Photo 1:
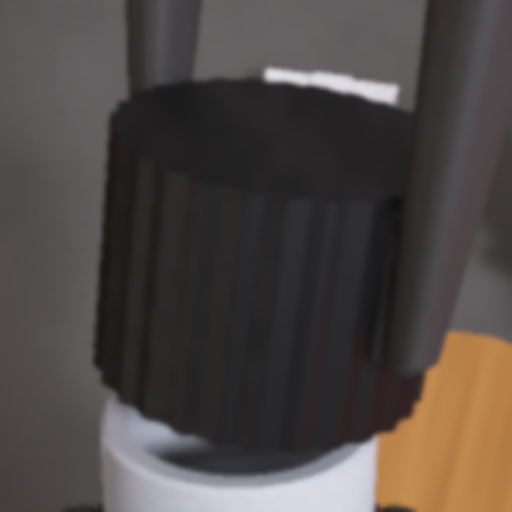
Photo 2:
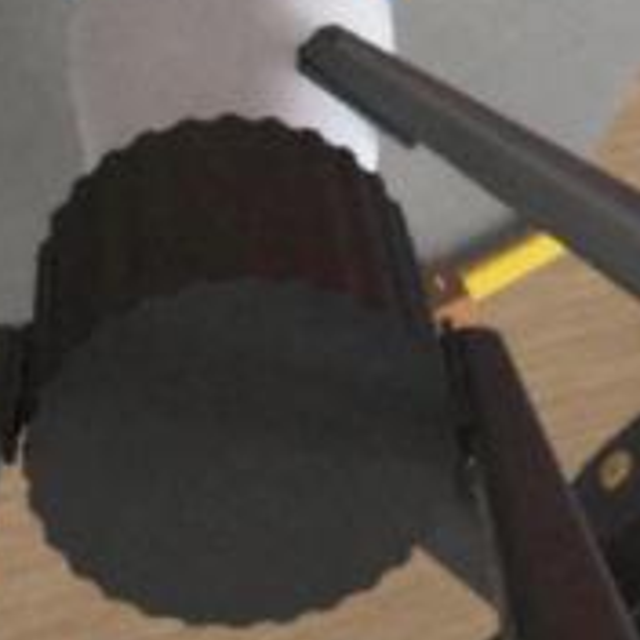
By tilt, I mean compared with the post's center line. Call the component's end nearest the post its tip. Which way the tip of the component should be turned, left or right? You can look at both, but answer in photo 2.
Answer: It should be turned to the right.
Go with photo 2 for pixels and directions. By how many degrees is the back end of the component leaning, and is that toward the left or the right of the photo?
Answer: 3°, toward the right.
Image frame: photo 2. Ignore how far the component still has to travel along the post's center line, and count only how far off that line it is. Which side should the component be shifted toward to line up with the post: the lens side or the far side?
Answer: the far side
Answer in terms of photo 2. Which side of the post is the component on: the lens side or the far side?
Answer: the lens side
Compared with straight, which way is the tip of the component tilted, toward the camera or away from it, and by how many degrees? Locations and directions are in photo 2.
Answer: Away from the camera, 5°
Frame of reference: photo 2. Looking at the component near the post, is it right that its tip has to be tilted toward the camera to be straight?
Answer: Yes
